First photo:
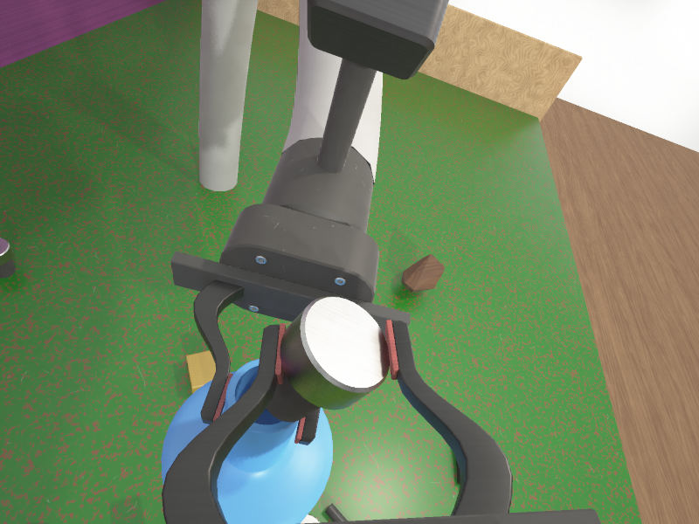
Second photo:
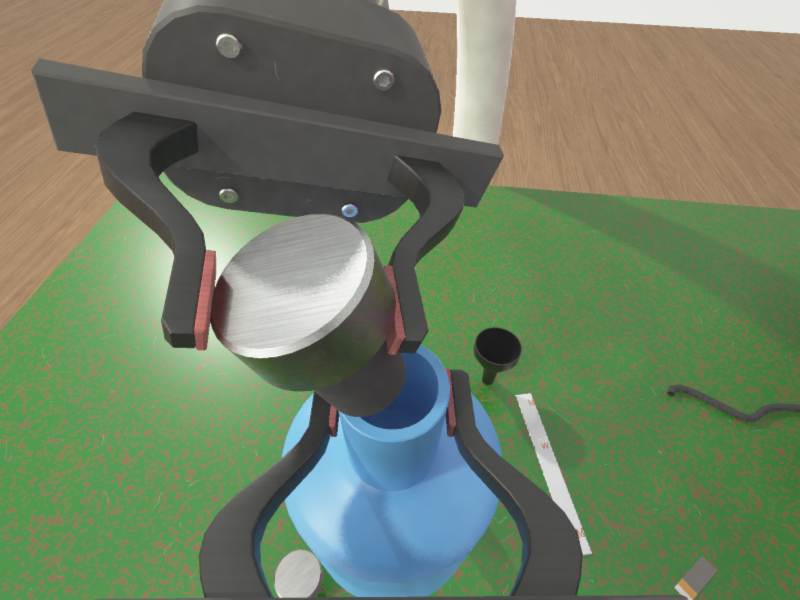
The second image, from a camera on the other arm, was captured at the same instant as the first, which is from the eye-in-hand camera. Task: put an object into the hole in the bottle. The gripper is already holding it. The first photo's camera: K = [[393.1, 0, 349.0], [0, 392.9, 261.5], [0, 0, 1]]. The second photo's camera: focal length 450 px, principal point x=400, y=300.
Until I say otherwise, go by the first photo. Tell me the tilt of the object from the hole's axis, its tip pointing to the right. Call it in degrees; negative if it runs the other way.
-17
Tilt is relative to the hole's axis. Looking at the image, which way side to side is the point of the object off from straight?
Left
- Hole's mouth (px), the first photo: x=267, y=392
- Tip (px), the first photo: x=287, y=392
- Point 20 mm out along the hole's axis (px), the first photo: x=276, y=364
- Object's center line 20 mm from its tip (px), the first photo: x=315, y=368
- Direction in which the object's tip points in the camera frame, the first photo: [-0.55, 0.59, 0.59]
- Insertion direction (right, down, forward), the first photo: [-0.28, 0.69, 0.67]
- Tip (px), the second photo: x=365, y=376
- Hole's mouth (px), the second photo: x=392, y=385
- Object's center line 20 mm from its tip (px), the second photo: x=332, y=333
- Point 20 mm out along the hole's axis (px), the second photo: x=392, y=341
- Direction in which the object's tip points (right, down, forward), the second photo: [0.28, 0.58, 0.77]
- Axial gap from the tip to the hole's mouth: 3.8 mm
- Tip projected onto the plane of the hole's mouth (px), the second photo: x=366, y=384
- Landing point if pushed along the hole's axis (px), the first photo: x=285, y=397
